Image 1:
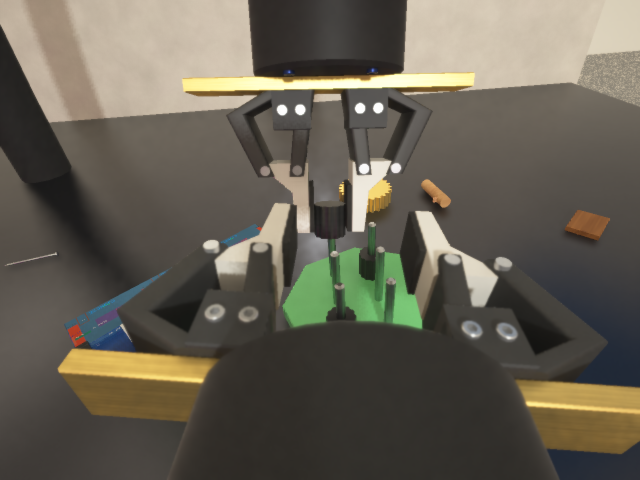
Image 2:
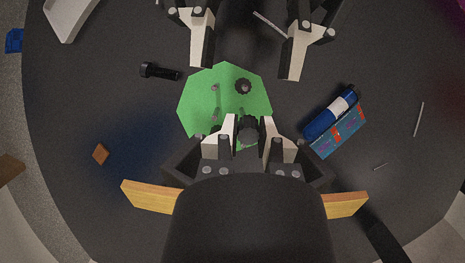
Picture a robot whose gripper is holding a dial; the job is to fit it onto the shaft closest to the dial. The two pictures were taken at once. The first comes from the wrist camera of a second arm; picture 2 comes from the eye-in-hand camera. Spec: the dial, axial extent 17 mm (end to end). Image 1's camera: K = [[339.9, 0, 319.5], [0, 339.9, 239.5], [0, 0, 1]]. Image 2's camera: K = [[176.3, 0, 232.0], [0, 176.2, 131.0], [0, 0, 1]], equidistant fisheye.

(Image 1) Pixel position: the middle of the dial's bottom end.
[330, 234]

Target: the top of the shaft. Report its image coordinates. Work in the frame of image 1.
[334, 252]

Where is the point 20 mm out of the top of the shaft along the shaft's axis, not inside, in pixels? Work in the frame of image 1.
[332, 222]

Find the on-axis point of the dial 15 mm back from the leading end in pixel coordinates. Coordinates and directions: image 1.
[329, 207]

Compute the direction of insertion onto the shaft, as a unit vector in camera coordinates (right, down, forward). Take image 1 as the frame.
[0.07, 0.81, 0.59]

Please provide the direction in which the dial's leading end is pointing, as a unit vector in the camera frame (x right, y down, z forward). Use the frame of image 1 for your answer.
[0.02, 0.95, 0.31]

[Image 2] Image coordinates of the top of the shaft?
[244, 118]

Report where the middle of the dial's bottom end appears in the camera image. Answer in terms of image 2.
[248, 123]

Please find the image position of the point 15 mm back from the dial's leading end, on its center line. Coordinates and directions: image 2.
[248, 134]

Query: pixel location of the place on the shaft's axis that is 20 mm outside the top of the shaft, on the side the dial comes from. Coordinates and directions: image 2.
[246, 125]

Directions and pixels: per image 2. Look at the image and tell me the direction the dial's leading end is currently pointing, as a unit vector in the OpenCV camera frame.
[0.06, -0.60, 0.80]

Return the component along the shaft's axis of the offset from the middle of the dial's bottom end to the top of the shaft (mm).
12.1 mm

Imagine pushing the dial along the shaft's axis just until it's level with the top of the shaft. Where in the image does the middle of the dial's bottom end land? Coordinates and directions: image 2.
[246, 119]

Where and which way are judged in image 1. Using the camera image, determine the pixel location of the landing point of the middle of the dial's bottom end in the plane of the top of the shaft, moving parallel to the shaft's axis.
[331, 252]

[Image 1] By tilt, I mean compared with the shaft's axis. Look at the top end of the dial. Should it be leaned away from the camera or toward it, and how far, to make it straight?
Toward the camera, 18 degrees

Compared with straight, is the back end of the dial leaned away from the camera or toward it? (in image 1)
Away from the camera
